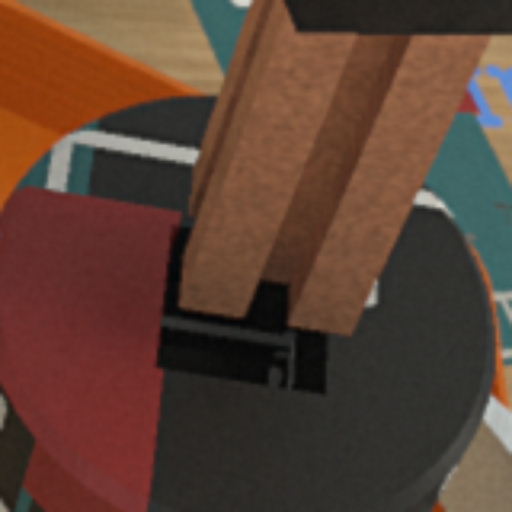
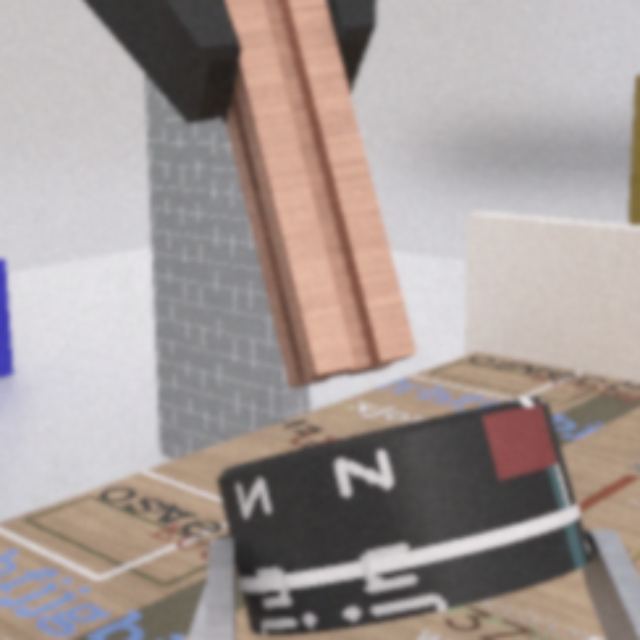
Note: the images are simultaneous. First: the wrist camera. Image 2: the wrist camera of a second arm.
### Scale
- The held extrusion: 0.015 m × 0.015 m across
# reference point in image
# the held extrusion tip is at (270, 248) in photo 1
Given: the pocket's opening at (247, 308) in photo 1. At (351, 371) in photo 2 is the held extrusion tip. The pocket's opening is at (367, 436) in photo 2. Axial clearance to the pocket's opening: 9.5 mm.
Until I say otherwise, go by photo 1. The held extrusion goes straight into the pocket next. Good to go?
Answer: Yes. It's lined up and straight, so guide it straight in.
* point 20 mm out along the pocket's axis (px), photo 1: (299, 178)
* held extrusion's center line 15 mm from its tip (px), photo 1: (312, 146)
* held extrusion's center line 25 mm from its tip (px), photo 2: (310, 208)
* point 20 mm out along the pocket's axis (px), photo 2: (334, 302)
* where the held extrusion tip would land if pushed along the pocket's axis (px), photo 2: (367, 436)
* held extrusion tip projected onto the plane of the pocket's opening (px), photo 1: (247, 308)
